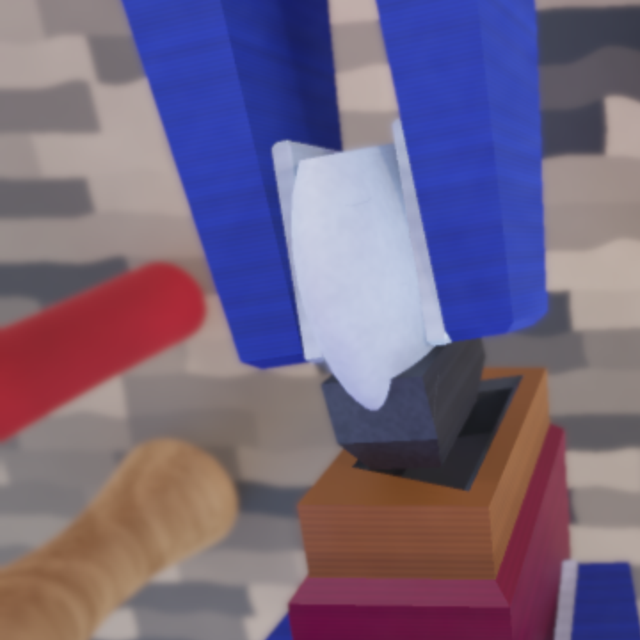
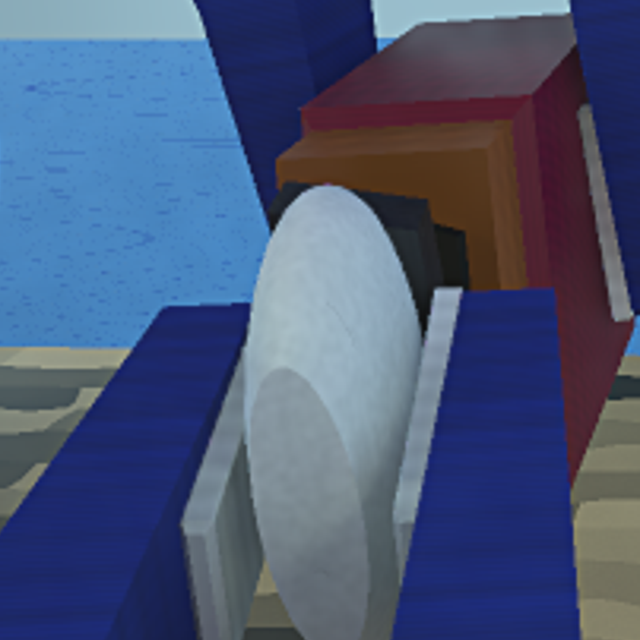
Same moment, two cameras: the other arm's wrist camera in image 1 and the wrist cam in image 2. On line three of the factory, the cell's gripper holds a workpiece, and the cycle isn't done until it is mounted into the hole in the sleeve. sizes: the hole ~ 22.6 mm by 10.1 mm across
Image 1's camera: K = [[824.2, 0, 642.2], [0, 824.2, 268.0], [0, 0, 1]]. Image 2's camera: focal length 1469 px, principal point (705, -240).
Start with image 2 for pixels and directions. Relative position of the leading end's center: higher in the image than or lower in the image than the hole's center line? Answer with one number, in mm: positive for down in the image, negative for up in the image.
-5
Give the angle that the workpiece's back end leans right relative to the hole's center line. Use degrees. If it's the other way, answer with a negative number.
10
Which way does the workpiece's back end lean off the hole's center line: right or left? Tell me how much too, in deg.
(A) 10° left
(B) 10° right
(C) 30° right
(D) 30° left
B
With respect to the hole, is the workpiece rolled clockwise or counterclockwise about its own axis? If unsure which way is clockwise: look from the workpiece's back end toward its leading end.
Counterclockwise
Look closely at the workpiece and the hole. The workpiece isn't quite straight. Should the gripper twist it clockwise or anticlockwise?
clockwise
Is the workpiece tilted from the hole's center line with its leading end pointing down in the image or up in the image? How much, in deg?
Up, 3°
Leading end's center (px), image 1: (425, 437)
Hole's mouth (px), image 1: (442, 424)
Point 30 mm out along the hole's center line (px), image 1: (412, 130)
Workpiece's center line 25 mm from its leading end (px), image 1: (359, 182)
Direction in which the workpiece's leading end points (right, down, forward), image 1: [0.19, 0.96, 0.20]
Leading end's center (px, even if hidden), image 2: (389, 288)
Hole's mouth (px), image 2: (399, 346)
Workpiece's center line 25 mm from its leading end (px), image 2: (320, 484)
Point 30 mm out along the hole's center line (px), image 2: (223, 585)
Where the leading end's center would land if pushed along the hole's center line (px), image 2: (394, 282)
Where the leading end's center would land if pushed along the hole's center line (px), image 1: (426, 448)
